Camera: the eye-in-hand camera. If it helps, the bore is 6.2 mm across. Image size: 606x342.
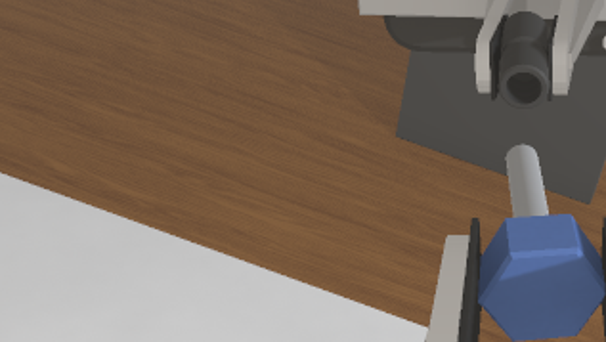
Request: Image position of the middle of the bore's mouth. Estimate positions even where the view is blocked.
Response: (523, 88)
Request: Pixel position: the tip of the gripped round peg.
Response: (521, 156)
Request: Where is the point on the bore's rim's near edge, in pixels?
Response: (524, 72)
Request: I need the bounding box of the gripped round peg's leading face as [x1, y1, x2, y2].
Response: [509, 146, 533, 167]
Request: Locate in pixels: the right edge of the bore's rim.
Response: (541, 89)
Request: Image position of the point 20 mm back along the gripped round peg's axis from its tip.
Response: (534, 237)
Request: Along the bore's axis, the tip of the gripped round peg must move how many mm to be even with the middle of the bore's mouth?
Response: 23.8 mm
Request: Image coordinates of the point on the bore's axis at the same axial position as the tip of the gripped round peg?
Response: (521, 168)
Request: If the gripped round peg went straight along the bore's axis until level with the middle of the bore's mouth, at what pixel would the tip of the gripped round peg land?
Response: (523, 77)
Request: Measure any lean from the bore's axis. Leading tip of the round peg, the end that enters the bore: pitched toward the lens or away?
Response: Away
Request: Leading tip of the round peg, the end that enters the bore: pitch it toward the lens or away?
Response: Toward the lens
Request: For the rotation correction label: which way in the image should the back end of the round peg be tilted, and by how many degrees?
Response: Left, 6°
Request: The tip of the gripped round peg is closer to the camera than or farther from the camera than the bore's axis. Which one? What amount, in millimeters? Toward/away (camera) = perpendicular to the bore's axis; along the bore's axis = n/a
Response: 2.1 mm closer
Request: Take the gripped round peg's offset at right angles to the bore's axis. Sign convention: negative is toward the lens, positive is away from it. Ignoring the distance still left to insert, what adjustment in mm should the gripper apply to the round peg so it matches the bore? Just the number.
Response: 2.1
